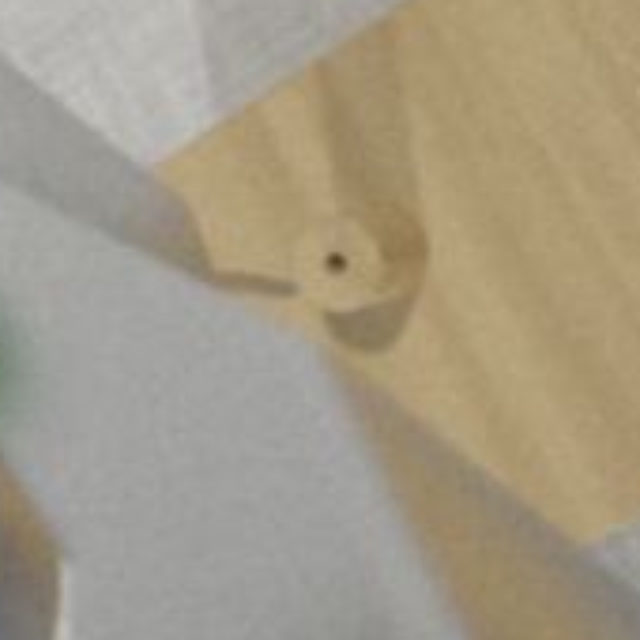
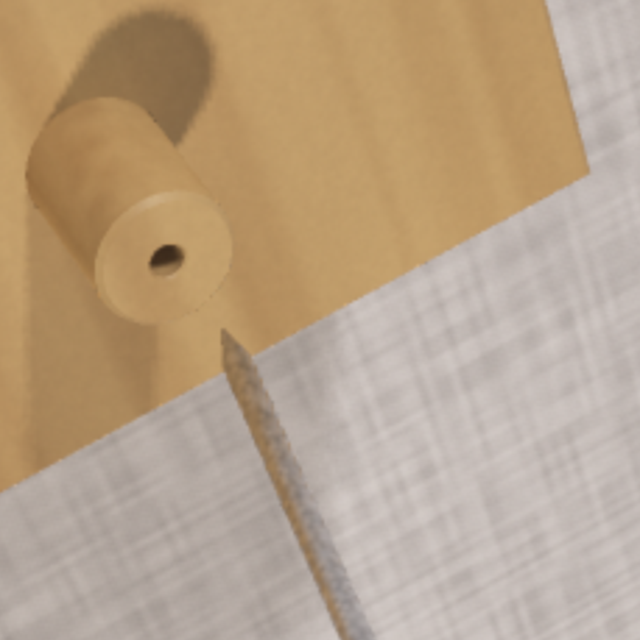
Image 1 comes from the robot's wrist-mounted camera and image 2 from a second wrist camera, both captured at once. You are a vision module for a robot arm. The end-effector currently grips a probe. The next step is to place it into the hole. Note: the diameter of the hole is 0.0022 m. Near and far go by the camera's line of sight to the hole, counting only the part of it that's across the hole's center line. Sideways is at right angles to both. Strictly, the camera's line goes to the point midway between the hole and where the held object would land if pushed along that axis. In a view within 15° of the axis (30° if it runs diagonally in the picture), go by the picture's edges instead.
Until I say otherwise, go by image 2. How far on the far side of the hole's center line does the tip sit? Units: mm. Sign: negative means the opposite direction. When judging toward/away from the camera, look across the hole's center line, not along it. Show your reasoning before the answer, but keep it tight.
Image 2: tip at (223, 330), hole at (168, 262)
Image 1: tip at (297, 291), hole at (334, 263)
Let g be the gap along the axis, d the offset away from image 2's camera, and s the offset to the right in image 2
s ≈ 0.2 mm
In image 2 it looks 4.9 mm out along the axis: 0.63 g + 0.78 d = 4.9
In image 1 it looks 1.6 mm across the axis (down is positive): -0.9 d + 0.44 s = 1.6
Solving: g = 9.9 mm, d = -1.7 mm
=> -1.7

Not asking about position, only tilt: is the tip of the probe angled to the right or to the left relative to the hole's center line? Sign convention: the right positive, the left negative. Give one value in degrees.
10

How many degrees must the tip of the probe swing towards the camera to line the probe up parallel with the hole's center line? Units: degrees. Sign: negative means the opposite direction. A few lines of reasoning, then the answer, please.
Tip at (223, 330)
20 mm back along its center line: (331, 578)
If it were straight, that would be at (370, 528)
The difference has a component of 21.5 px further from the camera
At about 12.94 px/mm, that's 21.5 / 12.94 = 1.7 mm
Its rear end leans asin(1.7 / 20) = 5° that way, so its tip points nearer to the camera
=> -5
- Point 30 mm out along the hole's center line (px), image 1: (179, 302)
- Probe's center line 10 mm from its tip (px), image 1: (254, 285)
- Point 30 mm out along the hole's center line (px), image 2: (381, 549)
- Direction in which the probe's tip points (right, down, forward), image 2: [-0.35, -0.79, 0.50]
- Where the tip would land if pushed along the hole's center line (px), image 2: (157, 241)
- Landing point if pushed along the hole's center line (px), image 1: (344, 279)

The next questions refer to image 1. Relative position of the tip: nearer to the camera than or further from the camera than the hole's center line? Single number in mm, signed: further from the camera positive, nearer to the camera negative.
-0.5

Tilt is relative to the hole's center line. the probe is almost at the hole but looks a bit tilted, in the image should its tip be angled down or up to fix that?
its tip should be angled up.

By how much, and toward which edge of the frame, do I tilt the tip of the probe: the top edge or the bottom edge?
8° toward the top edge
